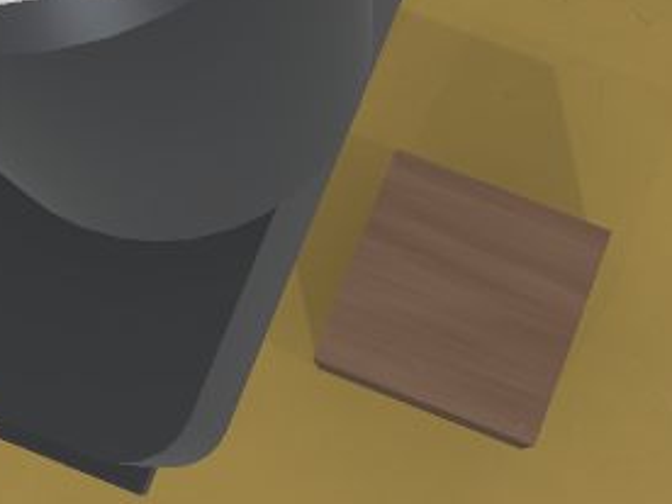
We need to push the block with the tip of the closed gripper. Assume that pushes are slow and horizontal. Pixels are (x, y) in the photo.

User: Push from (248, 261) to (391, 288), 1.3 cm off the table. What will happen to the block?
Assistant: It slides along with almost no turn.
